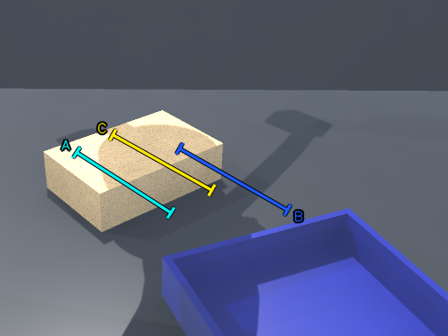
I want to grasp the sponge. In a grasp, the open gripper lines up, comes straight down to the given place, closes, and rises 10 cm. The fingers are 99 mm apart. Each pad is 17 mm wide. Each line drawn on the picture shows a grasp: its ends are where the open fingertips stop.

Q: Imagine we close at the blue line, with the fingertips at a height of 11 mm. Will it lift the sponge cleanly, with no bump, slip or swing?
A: No
